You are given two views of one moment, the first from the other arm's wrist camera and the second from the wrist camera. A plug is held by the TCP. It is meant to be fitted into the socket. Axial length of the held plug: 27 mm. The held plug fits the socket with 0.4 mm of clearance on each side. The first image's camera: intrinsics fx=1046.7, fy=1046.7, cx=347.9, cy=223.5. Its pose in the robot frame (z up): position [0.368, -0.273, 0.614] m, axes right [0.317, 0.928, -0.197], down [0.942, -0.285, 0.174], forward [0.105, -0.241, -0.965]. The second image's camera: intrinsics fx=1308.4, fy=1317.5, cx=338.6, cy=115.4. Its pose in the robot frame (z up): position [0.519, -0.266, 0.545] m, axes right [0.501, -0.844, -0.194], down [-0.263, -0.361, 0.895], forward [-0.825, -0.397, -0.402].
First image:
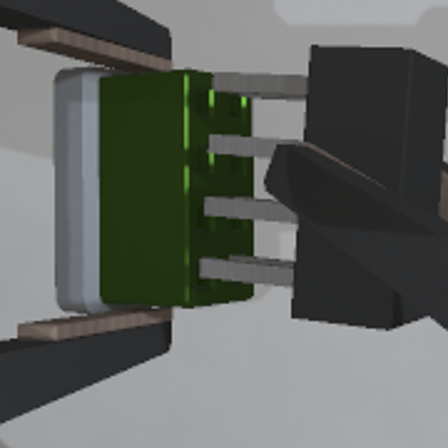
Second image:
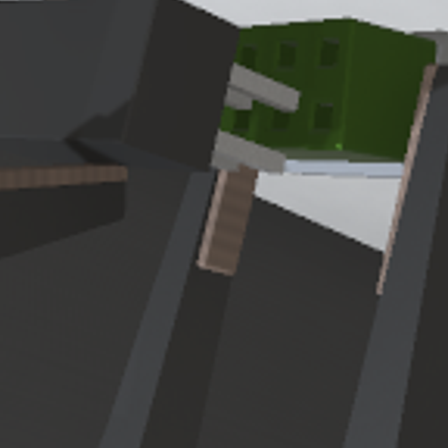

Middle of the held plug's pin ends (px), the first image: (225, 175)
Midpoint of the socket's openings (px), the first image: (222, 189)
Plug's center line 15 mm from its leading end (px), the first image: (329, 184)
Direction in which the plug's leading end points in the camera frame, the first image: [-0.93, -0.09, 0.35]
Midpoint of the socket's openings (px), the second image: (261, 85)
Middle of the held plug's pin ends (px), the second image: (218, 130)
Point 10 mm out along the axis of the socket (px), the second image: (201, 73)
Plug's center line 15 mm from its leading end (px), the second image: (130, 97)
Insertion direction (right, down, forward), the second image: [0.72, 0.14, 0.68]
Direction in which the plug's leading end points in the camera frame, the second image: [0.64, 0.27, 0.72]
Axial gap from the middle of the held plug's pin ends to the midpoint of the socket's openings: 5.1 mm
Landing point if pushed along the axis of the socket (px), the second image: (248, 135)
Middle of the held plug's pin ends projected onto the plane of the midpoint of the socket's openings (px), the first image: (194, 176)
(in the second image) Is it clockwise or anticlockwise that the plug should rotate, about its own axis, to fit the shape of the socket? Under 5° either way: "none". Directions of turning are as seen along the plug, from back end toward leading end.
none
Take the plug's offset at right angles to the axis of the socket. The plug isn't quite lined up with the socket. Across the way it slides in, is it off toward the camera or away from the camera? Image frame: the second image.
away
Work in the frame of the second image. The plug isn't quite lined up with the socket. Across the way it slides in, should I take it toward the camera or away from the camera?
toward
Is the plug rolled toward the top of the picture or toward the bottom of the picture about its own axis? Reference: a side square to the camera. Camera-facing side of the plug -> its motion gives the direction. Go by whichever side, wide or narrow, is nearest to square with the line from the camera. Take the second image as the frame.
Up
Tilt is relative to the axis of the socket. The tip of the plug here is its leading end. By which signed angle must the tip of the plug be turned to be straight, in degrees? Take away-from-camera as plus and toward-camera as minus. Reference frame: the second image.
-4°
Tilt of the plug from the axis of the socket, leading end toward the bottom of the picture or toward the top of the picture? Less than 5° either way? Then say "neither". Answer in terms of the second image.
Down
